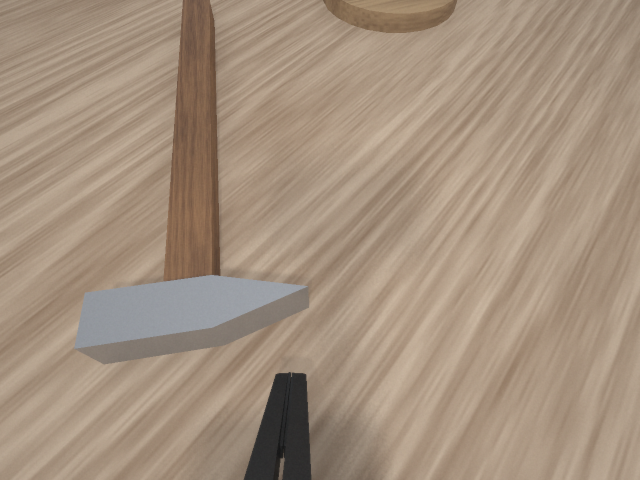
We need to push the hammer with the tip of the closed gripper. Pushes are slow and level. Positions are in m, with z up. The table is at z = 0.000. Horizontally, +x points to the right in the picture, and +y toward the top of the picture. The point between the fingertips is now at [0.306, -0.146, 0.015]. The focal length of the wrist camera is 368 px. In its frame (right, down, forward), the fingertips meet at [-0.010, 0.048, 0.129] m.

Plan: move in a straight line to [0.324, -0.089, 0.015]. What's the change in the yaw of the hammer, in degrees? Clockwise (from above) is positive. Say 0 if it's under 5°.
0
